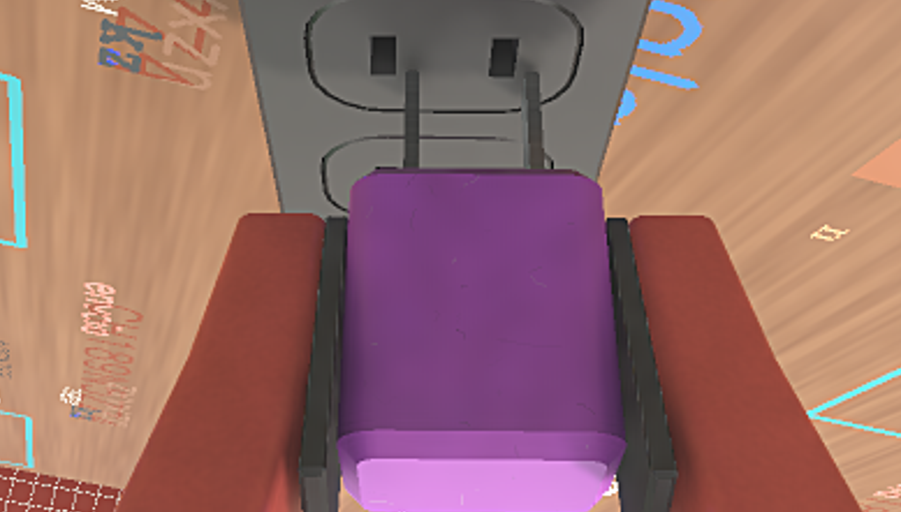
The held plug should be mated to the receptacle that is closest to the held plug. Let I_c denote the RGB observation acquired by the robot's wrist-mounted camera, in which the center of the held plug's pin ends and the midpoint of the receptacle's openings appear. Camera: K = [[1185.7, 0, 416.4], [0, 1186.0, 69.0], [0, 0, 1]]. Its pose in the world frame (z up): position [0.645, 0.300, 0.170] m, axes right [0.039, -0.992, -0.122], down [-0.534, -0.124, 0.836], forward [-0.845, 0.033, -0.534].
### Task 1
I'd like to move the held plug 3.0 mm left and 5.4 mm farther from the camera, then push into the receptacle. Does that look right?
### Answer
Not yet. That move goes the wrong way. Swing the held plug's back end 4 degrees farther from the camera, pivoting on its tip. Move the held plug 3.0 mm left and 5.4 mm closer to the camera. Then guide it straight in.
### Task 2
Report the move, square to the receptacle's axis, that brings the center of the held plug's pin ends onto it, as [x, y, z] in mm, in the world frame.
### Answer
[5.1, 3.3, 0.4]
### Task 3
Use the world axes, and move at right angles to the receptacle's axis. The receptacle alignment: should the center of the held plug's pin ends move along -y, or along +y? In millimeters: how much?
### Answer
3.3 mm +y
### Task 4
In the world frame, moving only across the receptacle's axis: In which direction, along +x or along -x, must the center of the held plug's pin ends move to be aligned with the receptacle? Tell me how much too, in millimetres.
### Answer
5.1 mm +x
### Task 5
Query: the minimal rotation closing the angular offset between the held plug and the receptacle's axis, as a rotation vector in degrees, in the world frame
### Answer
[0, -4, 0]
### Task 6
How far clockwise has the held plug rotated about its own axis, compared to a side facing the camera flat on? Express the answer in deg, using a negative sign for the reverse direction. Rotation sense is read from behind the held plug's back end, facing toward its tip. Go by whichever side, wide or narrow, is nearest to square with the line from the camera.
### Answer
+2
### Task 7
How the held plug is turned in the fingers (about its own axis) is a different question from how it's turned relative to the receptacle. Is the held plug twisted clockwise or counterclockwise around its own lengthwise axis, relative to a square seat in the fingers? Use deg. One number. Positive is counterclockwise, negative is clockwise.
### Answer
0
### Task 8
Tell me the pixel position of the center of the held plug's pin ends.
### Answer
(471, 86)
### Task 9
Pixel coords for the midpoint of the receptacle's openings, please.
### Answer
(443, 57)
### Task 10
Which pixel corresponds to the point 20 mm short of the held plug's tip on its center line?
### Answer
(474, 251)
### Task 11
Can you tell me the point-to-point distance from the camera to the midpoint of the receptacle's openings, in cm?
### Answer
12.5 cm
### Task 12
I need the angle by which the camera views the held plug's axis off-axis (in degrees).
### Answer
54
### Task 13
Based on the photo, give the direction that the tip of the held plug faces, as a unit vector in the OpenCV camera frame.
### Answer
[0.01, -0.80, 0.59]
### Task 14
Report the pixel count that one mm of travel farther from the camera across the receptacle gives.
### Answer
5.2
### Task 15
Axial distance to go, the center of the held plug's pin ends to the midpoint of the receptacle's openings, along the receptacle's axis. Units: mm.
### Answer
0.3 mm
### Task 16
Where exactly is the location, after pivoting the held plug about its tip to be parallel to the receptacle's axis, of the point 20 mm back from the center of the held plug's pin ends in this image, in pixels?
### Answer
(474, 257)
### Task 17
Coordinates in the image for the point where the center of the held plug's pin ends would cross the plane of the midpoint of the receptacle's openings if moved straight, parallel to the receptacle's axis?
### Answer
(471, 83)
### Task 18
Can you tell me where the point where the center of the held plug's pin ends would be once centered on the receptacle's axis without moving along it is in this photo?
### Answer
(443, 59)
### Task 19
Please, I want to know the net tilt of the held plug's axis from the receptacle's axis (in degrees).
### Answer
4
